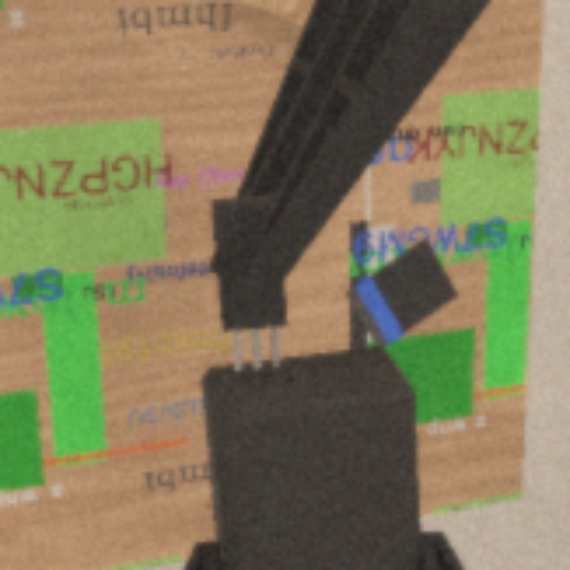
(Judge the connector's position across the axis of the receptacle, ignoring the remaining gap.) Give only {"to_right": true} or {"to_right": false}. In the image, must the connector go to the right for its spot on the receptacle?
{"to_right": true}

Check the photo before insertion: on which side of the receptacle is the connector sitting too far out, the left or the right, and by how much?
The left, 1 mm
